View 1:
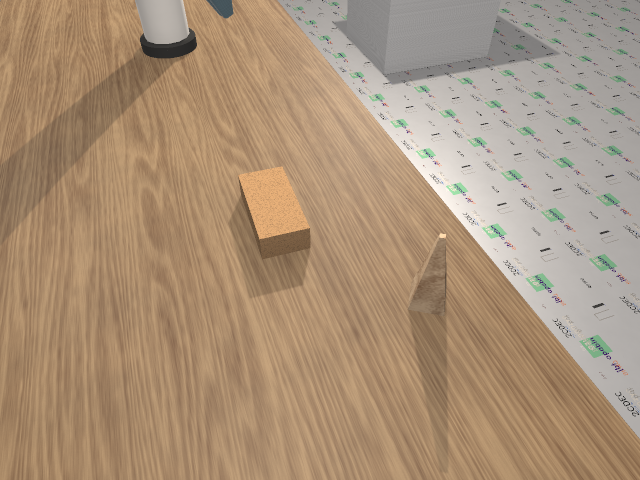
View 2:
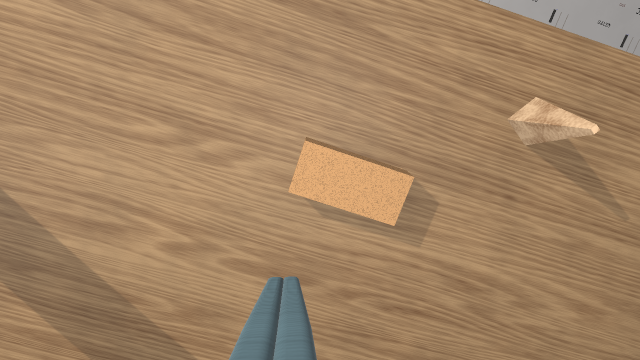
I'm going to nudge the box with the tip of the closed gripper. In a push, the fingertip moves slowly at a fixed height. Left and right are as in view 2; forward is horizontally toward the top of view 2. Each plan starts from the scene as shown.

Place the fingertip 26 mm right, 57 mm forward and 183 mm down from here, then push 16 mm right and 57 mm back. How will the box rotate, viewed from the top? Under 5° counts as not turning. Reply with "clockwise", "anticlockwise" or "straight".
anticlockwise

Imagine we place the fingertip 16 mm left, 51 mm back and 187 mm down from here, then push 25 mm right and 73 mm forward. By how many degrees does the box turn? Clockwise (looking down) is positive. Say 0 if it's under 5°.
31

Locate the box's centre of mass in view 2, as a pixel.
(349, 180)

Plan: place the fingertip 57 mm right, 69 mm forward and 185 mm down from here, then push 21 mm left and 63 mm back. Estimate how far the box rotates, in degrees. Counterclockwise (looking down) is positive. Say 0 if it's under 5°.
28

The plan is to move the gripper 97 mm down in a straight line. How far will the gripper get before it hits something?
All the way

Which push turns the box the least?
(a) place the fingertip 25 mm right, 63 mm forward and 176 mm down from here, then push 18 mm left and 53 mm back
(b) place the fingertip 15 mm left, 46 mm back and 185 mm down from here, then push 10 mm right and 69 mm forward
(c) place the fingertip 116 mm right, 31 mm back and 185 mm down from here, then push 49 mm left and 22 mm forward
(c)
